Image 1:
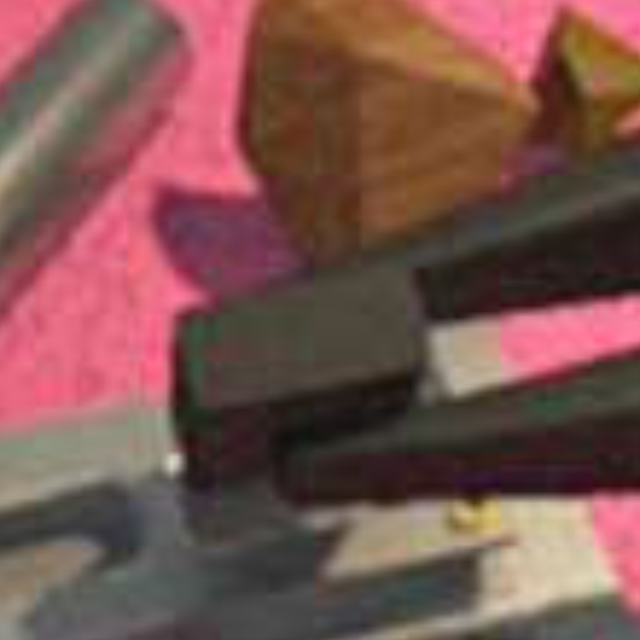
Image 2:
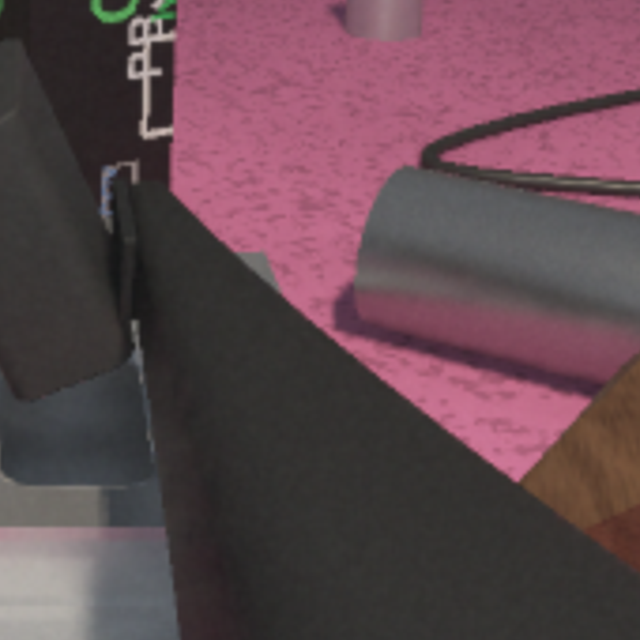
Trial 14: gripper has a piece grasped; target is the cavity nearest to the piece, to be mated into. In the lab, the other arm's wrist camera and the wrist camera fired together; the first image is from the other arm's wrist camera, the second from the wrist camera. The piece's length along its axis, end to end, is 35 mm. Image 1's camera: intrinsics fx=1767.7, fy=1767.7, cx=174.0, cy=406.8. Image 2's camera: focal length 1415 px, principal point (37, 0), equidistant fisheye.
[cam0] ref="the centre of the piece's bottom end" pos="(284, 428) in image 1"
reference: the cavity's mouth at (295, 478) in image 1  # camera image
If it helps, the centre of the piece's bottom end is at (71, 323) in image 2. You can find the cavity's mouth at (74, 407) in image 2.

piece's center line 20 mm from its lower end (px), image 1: (294, 377)
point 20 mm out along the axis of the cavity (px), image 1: (287, 387)
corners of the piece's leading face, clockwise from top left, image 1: (167, 404), (376, 362), (402, 452), (190, 496)
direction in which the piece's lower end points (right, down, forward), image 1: [-0.01, 0.37, 0.93]
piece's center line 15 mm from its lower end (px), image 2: (24, 227)
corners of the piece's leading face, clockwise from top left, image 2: (18, 290), (117, 250), (135, 360), (17, 406)
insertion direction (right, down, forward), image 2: [-0.01, 0.98, 0.21]
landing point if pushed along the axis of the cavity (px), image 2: (70, 404)
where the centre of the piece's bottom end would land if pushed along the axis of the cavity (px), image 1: (289, 482)
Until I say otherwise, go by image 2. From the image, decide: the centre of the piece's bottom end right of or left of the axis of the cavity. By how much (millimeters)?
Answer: 0.6 mm left
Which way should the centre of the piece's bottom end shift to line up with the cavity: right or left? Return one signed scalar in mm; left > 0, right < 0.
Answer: -0.6
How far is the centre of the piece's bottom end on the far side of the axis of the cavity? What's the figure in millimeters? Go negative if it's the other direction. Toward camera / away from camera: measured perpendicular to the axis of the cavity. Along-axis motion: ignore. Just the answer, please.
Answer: 1.1
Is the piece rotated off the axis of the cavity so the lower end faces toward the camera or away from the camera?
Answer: away
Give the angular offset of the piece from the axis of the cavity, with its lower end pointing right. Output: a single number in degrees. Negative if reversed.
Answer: 24
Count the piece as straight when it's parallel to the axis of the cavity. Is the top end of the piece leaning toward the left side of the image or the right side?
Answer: Left side
